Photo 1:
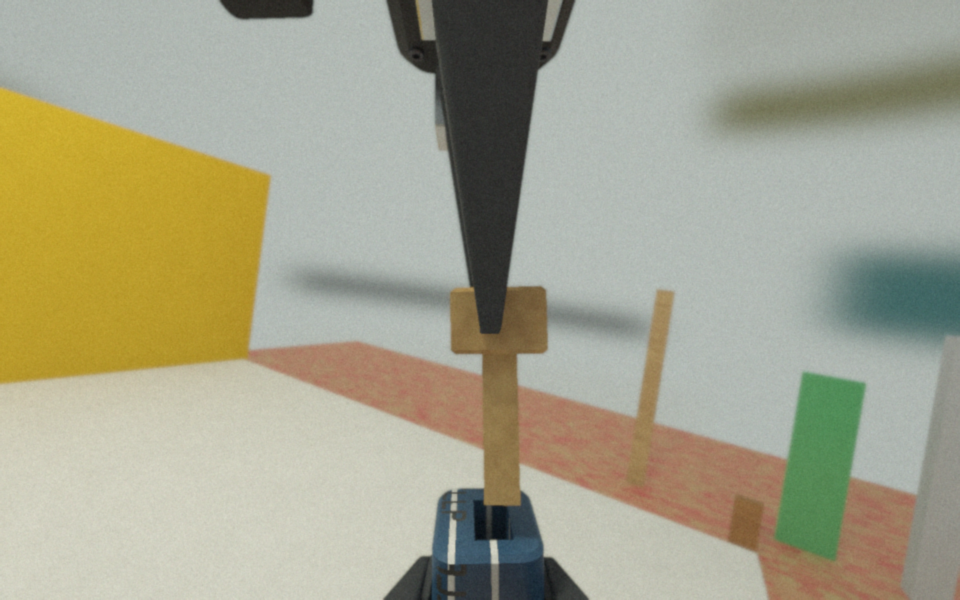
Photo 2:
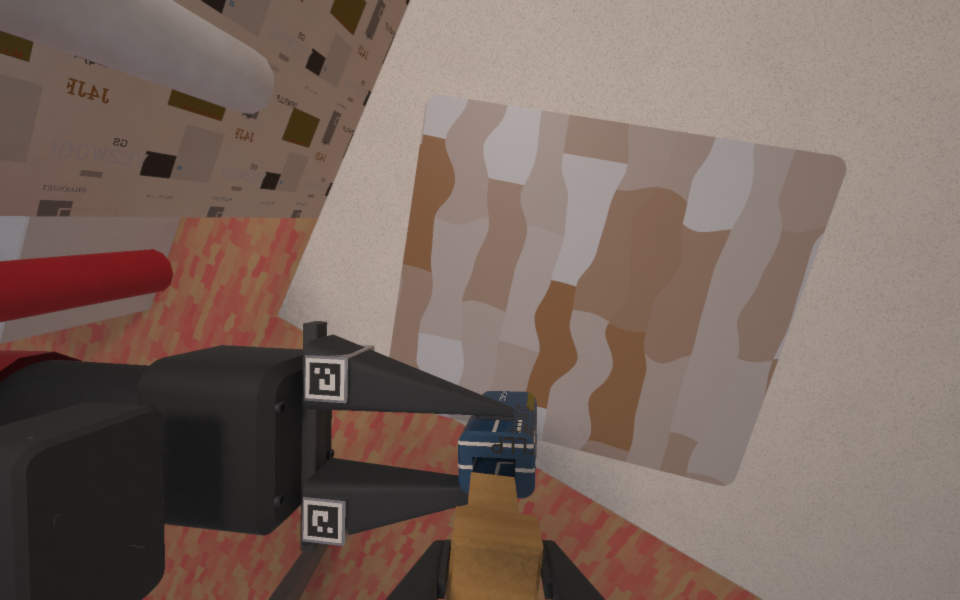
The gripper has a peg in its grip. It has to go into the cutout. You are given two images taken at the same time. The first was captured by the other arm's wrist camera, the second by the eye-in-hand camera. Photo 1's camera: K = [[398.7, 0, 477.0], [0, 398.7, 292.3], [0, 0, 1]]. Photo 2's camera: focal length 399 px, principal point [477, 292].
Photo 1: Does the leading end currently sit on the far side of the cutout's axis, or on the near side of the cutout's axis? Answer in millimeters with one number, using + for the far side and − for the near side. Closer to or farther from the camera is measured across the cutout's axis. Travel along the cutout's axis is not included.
0

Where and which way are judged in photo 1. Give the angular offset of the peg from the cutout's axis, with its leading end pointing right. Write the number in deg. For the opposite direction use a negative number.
1

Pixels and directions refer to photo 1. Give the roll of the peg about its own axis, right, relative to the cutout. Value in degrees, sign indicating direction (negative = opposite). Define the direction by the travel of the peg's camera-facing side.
-7

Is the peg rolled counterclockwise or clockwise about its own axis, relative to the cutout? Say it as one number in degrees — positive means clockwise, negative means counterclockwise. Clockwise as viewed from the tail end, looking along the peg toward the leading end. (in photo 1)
7

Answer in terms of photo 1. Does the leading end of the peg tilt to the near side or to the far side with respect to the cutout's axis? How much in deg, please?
8 degrees to the near side

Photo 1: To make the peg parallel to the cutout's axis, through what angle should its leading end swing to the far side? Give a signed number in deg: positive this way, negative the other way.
8

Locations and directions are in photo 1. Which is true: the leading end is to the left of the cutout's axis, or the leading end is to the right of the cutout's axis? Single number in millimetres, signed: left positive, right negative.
-3

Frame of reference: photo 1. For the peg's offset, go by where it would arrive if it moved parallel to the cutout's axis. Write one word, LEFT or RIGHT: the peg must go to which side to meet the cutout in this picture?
LEFT

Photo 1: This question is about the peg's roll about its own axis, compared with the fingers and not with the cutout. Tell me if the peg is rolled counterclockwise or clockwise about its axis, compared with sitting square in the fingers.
Clockwise
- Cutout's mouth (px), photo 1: [491, 518]
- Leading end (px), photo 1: [503, 491]
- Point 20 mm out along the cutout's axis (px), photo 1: [491, 431]
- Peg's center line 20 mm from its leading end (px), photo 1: [501, 401]
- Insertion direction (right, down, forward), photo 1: [0.00, 1.00, 0.04]
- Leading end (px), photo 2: [491, 485]
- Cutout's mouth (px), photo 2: [493, 469]
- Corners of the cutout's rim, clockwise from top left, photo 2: [472, 456], [515, 459], [515, 482], [472, 479]
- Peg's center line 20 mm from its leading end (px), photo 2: [492, 521]
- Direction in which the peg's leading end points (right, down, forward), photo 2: [0.03, -0.02, 1.00]
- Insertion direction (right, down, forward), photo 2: [0.16, -0.03, 0.99]
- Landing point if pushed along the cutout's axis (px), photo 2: [493, 476]
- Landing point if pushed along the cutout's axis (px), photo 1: [503, 518]

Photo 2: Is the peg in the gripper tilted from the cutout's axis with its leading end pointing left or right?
Left

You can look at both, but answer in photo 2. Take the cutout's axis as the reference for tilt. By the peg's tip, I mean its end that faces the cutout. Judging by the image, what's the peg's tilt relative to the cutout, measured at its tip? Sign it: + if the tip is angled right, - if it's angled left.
-7°
